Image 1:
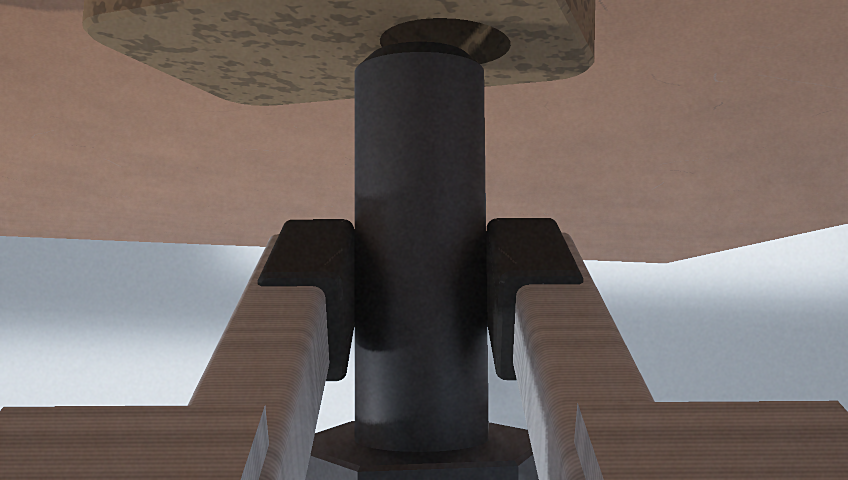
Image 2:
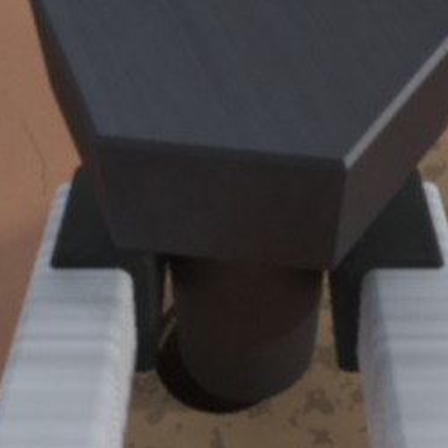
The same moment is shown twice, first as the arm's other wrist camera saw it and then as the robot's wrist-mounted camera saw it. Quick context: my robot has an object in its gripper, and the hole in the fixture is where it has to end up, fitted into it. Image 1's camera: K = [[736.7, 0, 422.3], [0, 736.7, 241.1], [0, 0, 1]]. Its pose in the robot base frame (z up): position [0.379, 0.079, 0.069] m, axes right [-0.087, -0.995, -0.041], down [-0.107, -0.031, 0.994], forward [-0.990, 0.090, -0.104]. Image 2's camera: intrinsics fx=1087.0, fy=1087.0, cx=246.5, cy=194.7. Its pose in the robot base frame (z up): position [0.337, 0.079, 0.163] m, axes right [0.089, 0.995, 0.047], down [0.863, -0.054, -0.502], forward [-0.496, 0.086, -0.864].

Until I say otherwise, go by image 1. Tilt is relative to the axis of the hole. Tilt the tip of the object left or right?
Right
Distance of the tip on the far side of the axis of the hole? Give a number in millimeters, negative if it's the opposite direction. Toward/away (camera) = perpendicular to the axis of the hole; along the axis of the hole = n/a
0.0
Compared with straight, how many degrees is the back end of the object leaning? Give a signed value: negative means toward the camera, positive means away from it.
+2°
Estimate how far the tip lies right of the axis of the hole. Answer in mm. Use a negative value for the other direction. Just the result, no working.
-3.4
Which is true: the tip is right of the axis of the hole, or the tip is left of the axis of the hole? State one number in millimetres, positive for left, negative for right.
3.4
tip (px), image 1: [419, 58]
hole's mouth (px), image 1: [445, 44]
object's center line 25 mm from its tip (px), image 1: [420, 245]
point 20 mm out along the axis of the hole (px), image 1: [439, 192]
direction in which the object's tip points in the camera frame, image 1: [-0.01, -1.00, 0.08]
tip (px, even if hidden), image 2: [246, 343]
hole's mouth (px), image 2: [219, 348]
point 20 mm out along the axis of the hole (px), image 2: [224, 281]
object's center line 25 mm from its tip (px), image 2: [246, 247]
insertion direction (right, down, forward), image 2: [-0.05, 0.50, 0.86]
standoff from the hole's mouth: 2.1 mm
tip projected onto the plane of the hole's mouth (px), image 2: [246, 349]
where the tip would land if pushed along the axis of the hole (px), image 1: [419, 43]
